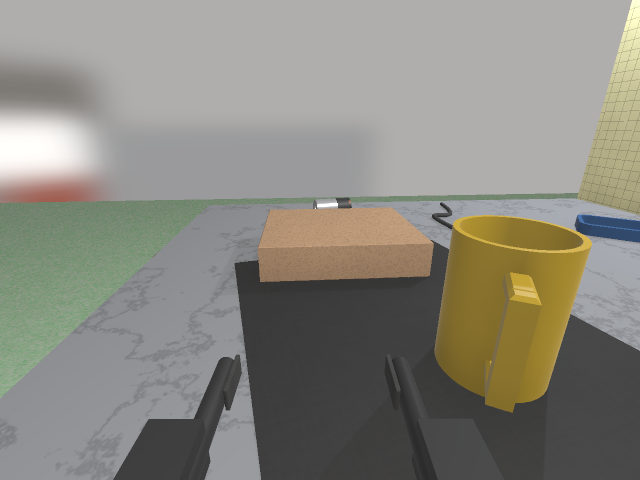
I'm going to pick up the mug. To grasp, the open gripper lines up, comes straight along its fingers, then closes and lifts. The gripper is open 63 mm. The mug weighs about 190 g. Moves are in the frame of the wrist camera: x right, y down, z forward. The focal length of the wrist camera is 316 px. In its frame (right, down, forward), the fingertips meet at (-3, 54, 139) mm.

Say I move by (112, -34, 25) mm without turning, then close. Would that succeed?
Yes.

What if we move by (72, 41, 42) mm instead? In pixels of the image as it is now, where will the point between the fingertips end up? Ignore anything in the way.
(440, 406)

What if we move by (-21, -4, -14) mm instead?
(258, 366)

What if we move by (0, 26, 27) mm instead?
(315, 393)

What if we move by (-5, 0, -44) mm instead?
(291, 421)

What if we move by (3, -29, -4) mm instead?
(320, 299)

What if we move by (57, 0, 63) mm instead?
(404, 324)

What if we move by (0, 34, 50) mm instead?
(314, 388)
